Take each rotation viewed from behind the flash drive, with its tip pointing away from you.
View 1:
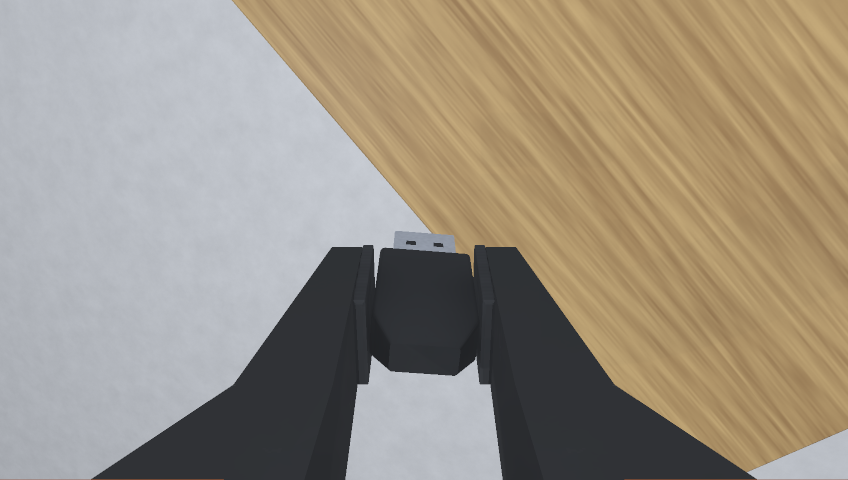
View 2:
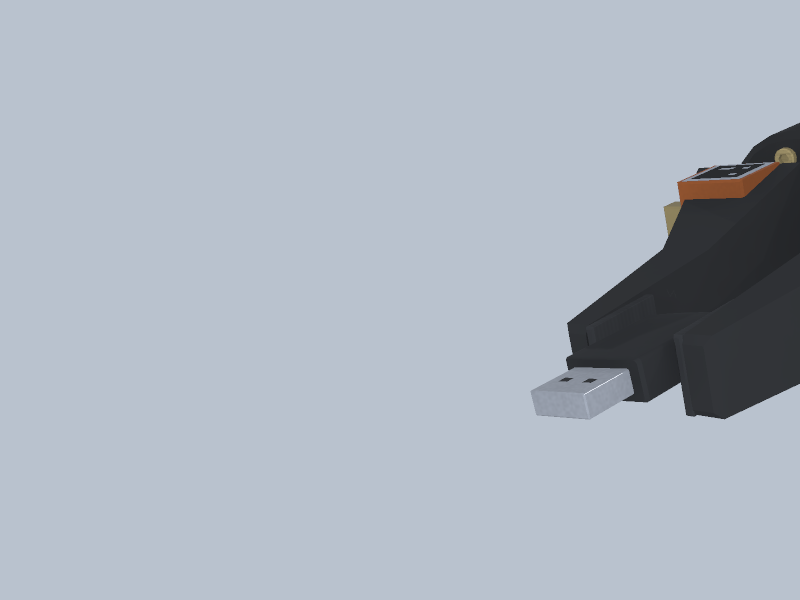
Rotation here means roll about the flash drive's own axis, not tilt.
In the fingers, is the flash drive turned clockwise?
yes
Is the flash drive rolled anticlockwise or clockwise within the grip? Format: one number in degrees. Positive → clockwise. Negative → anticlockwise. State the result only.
+4.8
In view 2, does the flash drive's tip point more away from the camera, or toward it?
toward
